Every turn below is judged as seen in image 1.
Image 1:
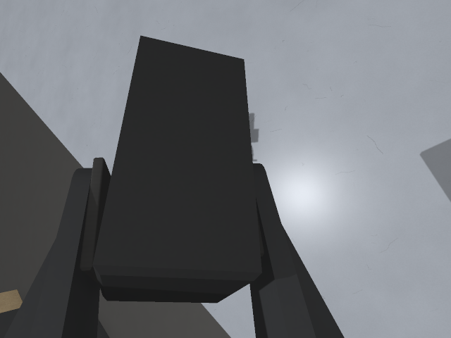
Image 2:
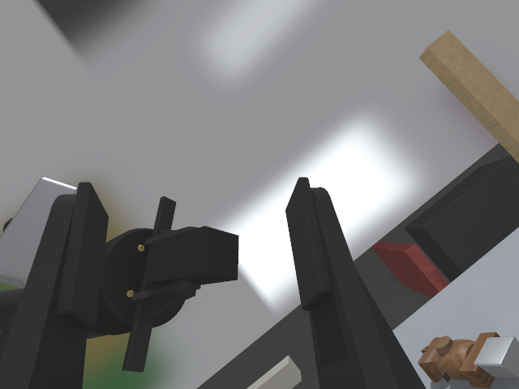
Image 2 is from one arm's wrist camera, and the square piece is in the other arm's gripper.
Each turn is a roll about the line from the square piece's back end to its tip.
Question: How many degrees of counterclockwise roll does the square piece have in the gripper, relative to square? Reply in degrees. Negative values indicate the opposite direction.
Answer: -9
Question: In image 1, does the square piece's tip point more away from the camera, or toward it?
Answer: away
